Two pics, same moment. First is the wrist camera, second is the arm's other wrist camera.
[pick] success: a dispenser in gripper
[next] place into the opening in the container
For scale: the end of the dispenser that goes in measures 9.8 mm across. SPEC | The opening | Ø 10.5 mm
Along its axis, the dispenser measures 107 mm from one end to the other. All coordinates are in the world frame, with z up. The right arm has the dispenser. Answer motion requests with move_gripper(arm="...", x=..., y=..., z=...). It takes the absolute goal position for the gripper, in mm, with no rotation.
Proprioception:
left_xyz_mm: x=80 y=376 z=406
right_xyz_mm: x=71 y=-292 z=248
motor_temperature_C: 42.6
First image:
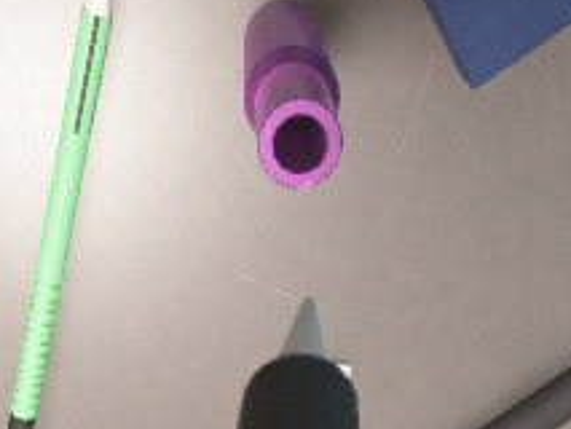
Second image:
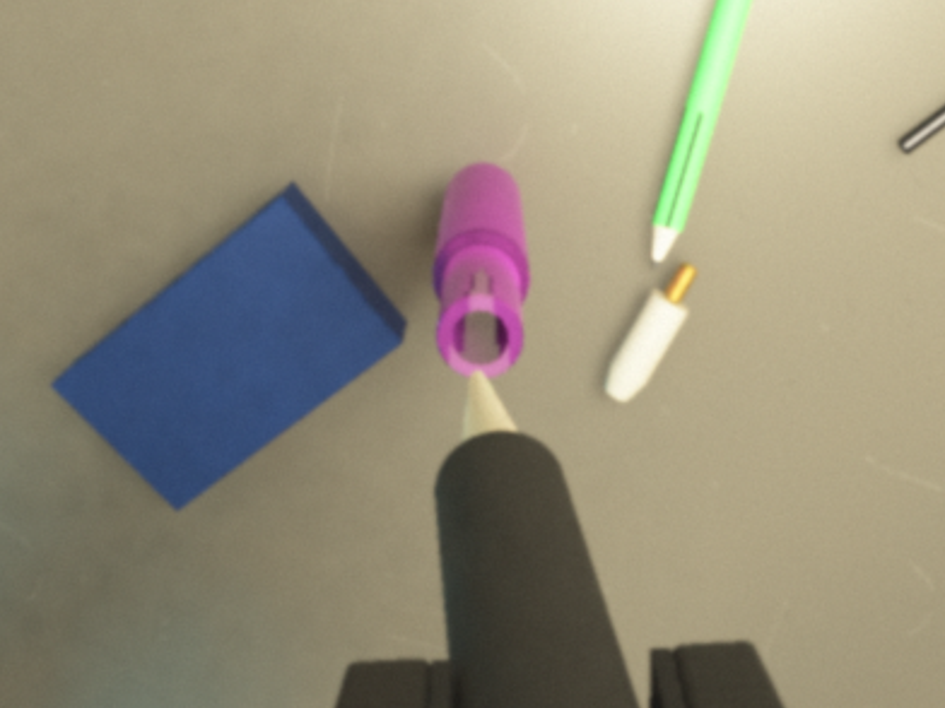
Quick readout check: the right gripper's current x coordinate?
71 mm
